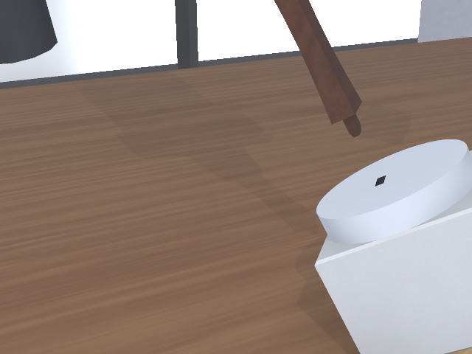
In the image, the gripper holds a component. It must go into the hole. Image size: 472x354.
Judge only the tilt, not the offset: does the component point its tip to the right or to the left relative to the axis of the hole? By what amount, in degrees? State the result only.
0 deg
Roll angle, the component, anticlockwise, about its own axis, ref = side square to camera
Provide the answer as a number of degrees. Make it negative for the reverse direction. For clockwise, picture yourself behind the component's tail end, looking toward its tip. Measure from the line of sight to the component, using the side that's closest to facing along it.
-14
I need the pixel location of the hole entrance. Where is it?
(380, 180)
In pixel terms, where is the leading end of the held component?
(357, 134)
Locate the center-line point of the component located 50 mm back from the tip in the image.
(296, 8)
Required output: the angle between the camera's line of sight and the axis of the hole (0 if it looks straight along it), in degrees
74 deg
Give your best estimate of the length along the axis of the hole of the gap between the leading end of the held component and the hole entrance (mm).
20 mm
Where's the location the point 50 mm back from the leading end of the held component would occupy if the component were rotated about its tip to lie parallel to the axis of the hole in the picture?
(296, 8)
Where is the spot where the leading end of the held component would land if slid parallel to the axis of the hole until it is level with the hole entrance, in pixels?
(380, 180)
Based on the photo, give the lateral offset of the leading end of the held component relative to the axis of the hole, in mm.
0 mm
